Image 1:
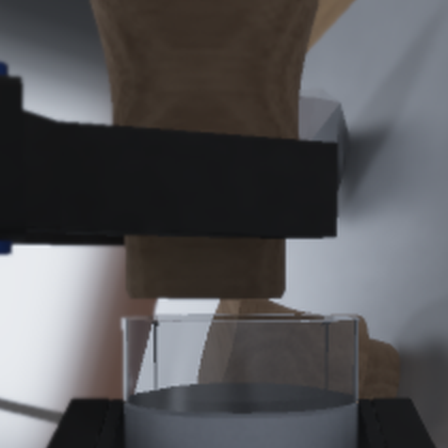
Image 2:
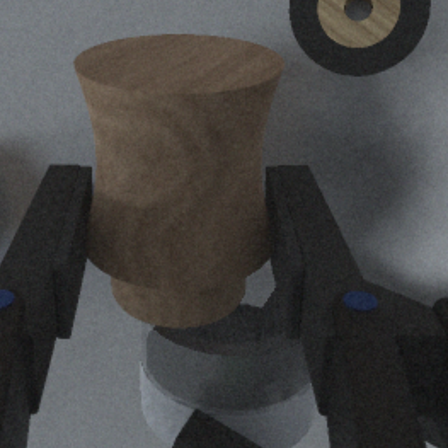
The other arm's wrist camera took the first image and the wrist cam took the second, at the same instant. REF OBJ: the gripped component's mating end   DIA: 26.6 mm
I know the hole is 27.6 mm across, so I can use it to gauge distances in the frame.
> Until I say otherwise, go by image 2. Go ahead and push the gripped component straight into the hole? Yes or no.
No. Shift the gripped component 10.5 mm right and 1.8 mm away from the camera. Then slide it straight in.
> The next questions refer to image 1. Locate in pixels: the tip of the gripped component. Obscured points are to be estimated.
[206, 297]
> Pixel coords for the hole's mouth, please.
[241, 317]
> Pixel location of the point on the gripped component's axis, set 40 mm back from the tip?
[205, 50]
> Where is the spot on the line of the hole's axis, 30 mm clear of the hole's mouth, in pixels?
[241, 123]
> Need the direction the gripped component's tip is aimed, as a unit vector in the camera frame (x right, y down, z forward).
[0.00, 0.99, 0.11]
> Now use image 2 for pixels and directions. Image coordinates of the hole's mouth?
[231, 298]
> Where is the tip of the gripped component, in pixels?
[178, 290]
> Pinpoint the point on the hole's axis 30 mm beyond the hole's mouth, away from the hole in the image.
[235, 162]
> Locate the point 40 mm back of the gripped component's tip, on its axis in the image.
[178, 98]
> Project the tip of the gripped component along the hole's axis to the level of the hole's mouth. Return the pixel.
[178, 302]
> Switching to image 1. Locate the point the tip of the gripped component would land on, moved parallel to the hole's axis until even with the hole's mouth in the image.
[206, 315]
